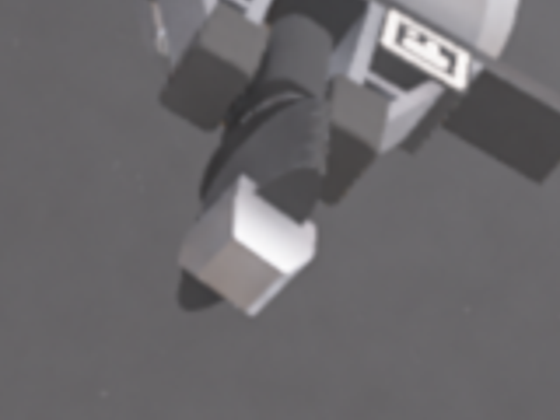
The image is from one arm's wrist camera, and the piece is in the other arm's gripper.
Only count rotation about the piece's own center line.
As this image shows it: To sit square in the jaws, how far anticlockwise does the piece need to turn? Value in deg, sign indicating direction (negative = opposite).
5.6
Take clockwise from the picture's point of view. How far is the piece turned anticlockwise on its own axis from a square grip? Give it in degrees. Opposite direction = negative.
-5.6
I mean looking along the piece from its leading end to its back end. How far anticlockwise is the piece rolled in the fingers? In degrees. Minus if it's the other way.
-5.6
